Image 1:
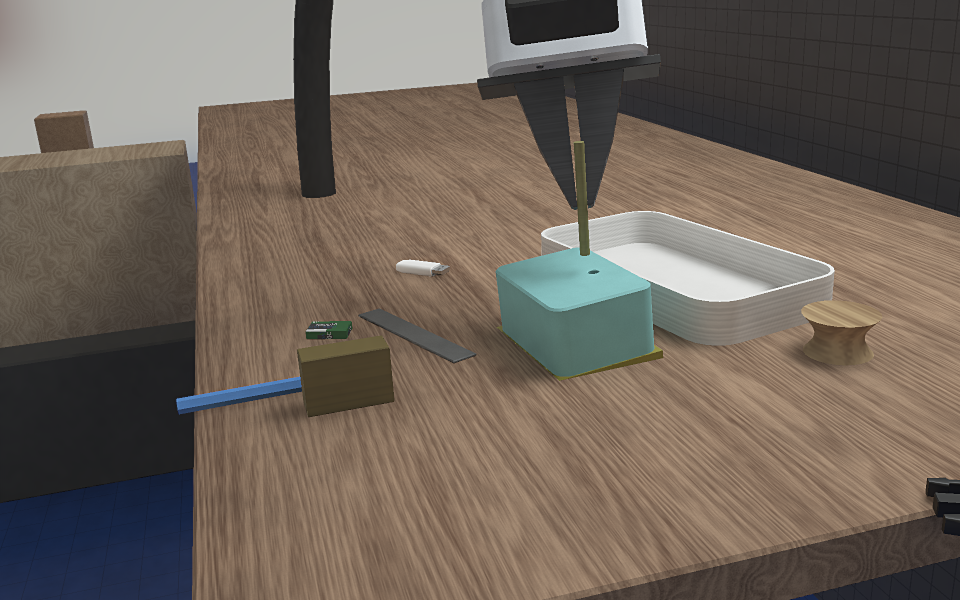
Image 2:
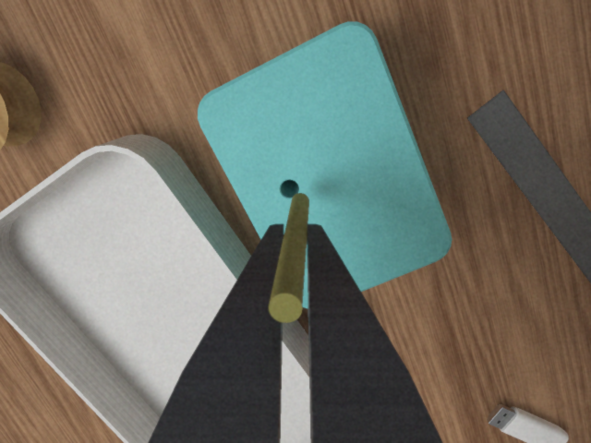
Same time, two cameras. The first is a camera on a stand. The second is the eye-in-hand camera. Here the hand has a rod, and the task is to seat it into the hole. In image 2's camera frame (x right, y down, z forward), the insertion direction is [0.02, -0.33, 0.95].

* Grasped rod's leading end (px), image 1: [585, 254]
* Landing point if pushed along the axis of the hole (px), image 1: [586, 271]
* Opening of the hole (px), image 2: [289, 189]
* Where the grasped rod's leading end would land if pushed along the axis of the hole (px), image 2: [300, 192]
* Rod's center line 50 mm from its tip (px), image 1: [580, 178]
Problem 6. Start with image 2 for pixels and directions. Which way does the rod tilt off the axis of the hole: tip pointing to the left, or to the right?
Right
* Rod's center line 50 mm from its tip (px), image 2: [292, 259]
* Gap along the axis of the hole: 12 mm
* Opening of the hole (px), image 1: [593, 271]
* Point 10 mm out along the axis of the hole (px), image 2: [288, 196]
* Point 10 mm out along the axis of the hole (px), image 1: [591, 257]
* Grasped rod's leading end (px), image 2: [300, 201]
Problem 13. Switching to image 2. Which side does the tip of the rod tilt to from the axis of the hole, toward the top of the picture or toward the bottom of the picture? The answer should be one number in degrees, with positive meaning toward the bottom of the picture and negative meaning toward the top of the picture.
0
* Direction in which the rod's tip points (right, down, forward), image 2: [0.05, -0.33, 0.94]
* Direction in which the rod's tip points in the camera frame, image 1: [0.09, 0.93, 0.36]
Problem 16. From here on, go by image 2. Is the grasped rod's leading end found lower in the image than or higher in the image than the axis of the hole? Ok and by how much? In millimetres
Lower, 2 mm
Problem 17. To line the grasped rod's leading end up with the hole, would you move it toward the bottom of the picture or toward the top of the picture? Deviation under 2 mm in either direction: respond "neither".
neither
